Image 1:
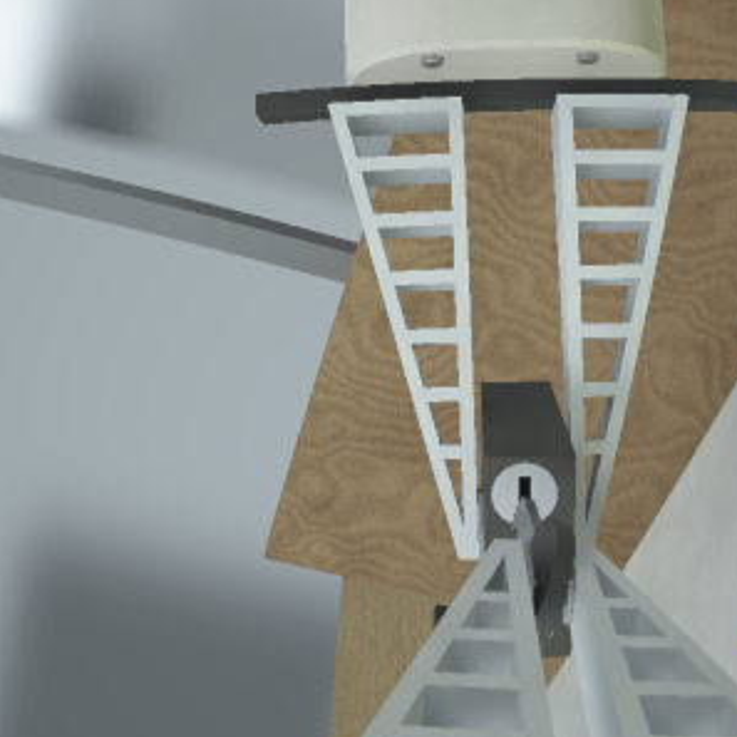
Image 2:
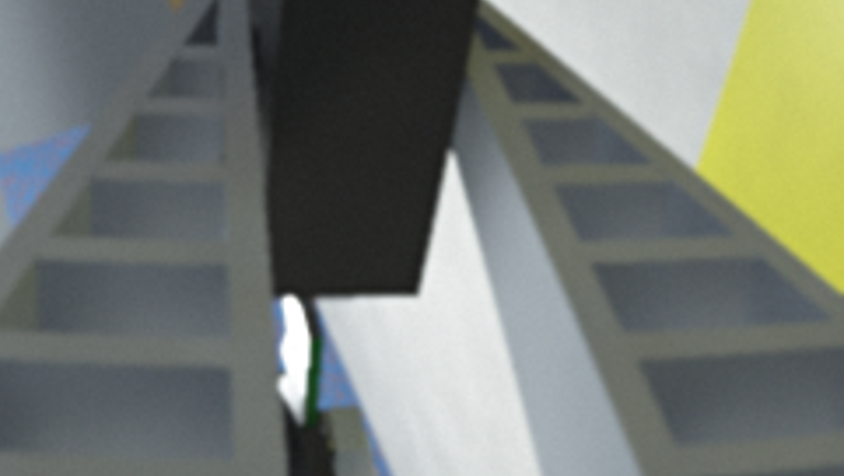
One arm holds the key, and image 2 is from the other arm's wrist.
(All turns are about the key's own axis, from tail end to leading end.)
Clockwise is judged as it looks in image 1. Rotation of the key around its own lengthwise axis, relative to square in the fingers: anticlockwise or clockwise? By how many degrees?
Clockwise, 14 degrees
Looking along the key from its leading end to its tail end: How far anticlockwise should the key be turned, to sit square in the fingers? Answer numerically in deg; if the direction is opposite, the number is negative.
-14
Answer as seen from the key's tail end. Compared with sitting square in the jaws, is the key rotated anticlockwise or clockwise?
Clockwise
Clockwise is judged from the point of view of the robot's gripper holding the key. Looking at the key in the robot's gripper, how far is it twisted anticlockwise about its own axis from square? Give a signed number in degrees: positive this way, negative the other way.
-14
